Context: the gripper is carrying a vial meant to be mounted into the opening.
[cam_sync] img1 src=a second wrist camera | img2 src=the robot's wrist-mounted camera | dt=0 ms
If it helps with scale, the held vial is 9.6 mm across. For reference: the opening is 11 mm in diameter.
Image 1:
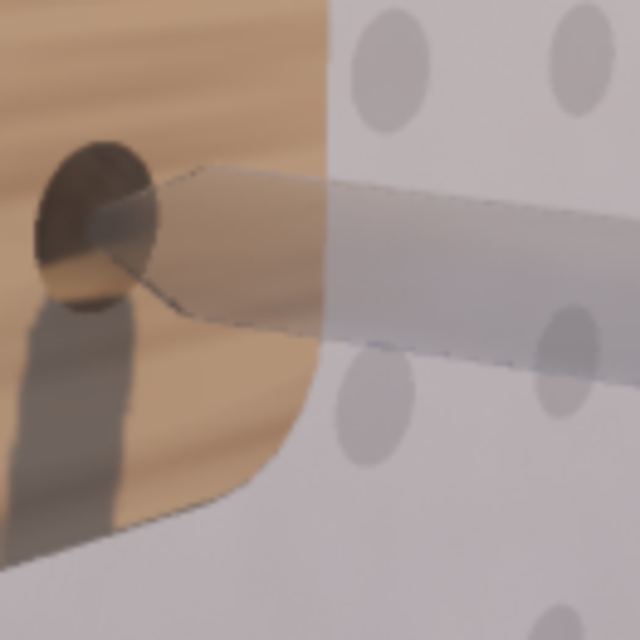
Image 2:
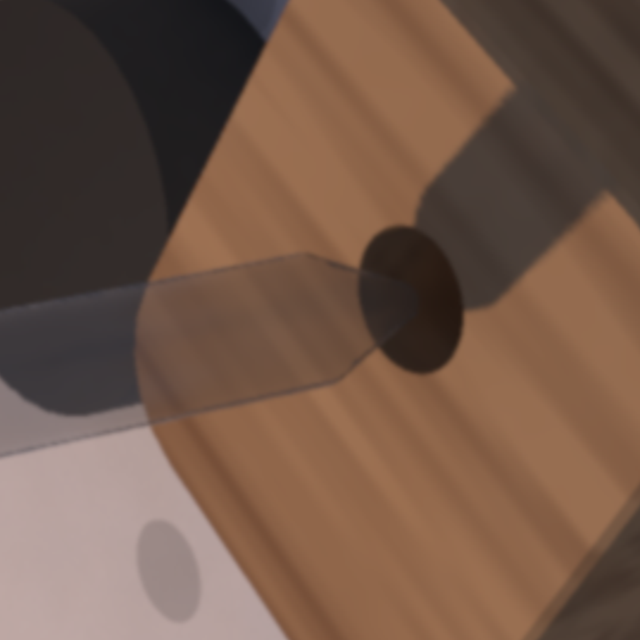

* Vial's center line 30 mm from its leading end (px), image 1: x=493, y=282
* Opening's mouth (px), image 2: x=409, y=299
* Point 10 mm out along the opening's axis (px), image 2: x=298, y=323
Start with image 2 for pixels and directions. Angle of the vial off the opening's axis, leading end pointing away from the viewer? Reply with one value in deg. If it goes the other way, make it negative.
0
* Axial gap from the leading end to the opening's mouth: 0.2 mm
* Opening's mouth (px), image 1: x=97, y=227
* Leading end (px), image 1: x=99, y=227
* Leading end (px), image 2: x=407, y=300
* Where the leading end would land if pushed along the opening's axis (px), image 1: x=98, y=226
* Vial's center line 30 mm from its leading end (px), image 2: x=59, y=371
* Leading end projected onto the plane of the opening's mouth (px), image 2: x=409, y=299
